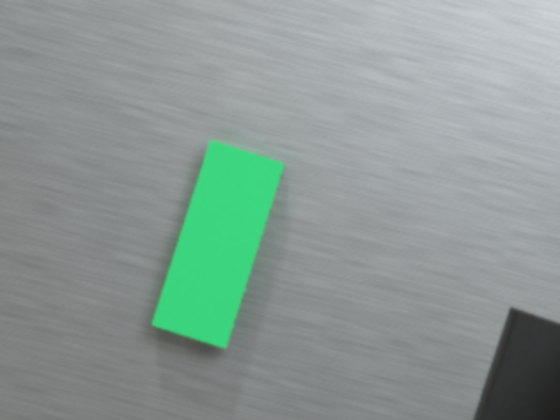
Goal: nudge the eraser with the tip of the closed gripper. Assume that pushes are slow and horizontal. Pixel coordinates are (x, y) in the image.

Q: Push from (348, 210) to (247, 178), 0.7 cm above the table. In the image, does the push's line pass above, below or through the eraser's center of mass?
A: Above it

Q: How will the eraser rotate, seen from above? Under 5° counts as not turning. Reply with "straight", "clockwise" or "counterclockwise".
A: counterclockwise
